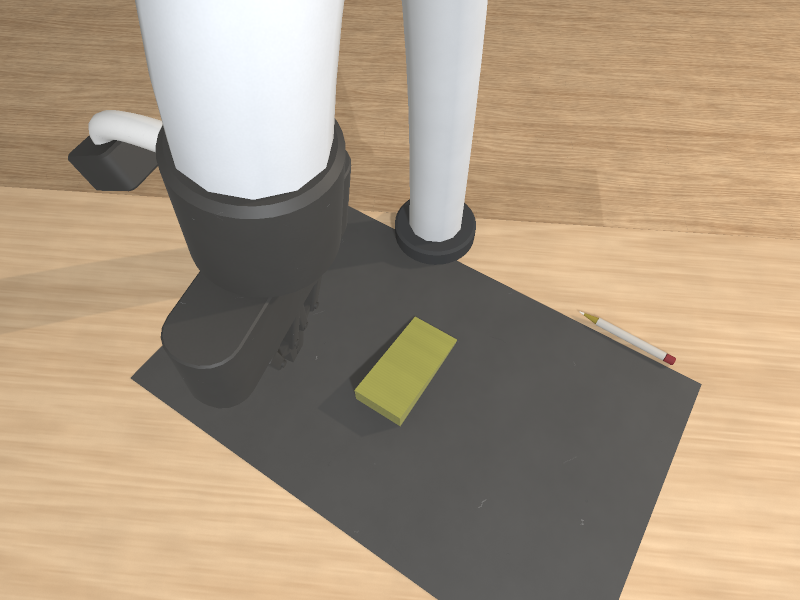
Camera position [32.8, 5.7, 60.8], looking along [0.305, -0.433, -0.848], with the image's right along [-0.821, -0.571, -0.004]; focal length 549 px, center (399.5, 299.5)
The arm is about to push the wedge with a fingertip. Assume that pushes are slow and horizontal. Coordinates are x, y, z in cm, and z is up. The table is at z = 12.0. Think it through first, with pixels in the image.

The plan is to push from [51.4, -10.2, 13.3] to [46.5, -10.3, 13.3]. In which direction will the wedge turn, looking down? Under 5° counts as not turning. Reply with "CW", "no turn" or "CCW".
Center of mass: [400, 376]
Path: [336, 353] to [378, 378]
Looking along the push, its line passes 1.5 cm right of the center of mass.
Pushing on the right turns it counterclockwise.
Answer: CCW
